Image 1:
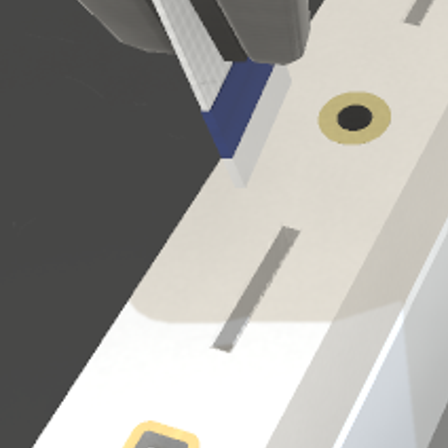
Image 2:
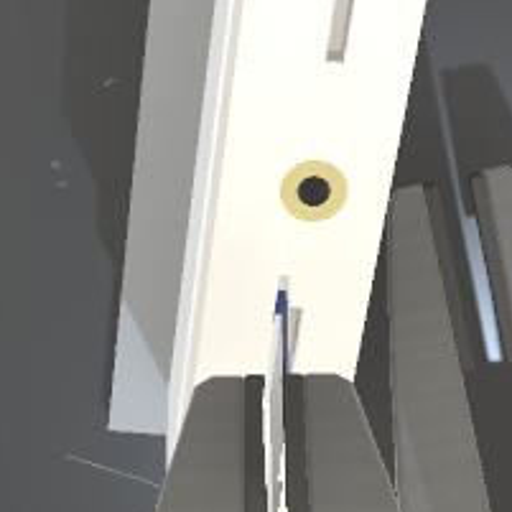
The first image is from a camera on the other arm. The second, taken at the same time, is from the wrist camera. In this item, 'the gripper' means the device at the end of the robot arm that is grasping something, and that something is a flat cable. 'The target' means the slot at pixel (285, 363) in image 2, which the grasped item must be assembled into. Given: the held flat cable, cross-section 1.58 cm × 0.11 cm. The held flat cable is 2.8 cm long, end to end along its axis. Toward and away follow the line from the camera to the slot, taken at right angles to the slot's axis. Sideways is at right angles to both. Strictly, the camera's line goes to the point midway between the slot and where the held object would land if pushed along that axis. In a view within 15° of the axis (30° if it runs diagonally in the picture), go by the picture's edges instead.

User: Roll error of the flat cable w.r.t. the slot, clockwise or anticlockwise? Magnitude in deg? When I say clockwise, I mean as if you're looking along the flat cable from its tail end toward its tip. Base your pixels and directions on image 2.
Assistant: 9° anticlockwise
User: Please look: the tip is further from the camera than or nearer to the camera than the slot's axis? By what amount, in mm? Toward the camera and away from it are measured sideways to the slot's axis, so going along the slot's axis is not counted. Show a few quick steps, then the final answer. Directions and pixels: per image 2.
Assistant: Image 2: tip at (286, 333), slot at (285, 363)
Image 1: tip at (264, 132), slot at (256, 285)
Let g be the gap along the axis, d the offset away from image 2's camera, and s the offset to the right in image 2
s ≈ 0.5 mm
In image 2 it looks -3.6 mm out along the axis: 0.54 g + 0.84 d = -3.6
In image 1 it looks 14.6 mm out along the axis: 0.62 g - 0.7 d - 0.36 s = 14.6
Solving: g = 11.0 mm, d = -11.4 mm
Final answer: 11.4 mm nearer
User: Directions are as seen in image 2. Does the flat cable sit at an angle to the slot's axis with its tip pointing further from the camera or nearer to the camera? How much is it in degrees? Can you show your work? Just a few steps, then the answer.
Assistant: If it were straight, the flat cable would be seen about 32° from end-on
It's seen about 29° from end-on
Its tail end leans 32 - 29 = 3° nearer to the camera, so its tip points further from the camera
Final answer: 3° further
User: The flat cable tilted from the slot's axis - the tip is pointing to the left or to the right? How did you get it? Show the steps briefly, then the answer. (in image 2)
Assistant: Tip at (286, 333)
20 mm back along its center line: (273, 421)
If it were straight, that would be at (297, 428)
The difference has a component of 22.2 px to the left
At about 9.13 px/mm, that's 22.2 / 9.13 = 2.4 mm
Its tail end leans asin(2.4 / 20) = 7° that way, so its tip points to the right
Final answer: Right
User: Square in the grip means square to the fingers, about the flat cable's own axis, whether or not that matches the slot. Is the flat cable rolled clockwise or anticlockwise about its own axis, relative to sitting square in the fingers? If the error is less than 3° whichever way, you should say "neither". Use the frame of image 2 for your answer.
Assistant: neither
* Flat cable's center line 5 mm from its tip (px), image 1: (249, 95)
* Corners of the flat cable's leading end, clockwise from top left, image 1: (282, 81), (292, 81), (245, 188), (235, 187)
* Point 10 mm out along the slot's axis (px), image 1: (236, 224)
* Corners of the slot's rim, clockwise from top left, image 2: (286, 308), (302, 309), (284, 415), (269, 414)
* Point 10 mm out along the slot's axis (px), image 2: (290, 405)
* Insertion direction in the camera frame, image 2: [-0.06, -0.47, 0.88]
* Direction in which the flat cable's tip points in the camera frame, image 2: [0.07, -0.43, 0.90]
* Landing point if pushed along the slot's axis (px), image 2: (280, 288)
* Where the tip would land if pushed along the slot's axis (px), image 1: (284, 202)
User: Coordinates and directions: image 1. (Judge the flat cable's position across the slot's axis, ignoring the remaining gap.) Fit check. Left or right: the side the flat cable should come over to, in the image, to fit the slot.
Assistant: Left
